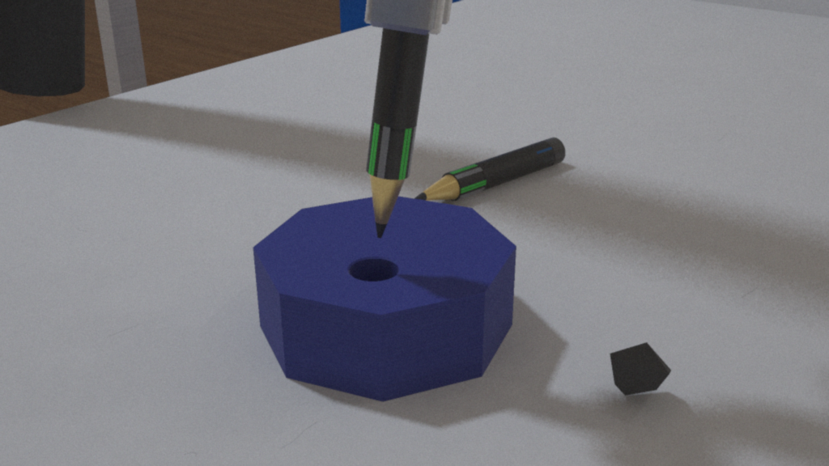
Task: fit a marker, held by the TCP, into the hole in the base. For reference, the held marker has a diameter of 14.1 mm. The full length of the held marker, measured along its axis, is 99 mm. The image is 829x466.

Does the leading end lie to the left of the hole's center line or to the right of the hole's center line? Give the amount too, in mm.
Right, 2.1 mm
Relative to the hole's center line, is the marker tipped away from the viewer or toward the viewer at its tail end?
Away
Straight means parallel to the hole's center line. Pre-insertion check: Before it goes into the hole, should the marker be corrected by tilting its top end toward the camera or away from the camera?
Its top end should be tilted 3° toward the camera.
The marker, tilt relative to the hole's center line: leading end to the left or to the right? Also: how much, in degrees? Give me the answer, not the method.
Left, 8°
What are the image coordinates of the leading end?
(379, 237)
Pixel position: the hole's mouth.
(373, 268)
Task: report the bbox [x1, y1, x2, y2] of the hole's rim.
[349, 257, 398, 280]
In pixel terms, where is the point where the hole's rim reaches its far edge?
(373, 257)
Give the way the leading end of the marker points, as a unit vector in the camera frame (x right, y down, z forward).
[-0.13, 0.91, 0.38]
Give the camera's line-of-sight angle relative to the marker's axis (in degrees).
67°
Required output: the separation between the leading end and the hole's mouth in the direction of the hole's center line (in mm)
11.6 mm
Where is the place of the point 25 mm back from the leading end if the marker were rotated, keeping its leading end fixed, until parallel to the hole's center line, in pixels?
(377, 166)
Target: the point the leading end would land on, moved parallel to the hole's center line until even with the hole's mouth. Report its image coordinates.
(380, 268)
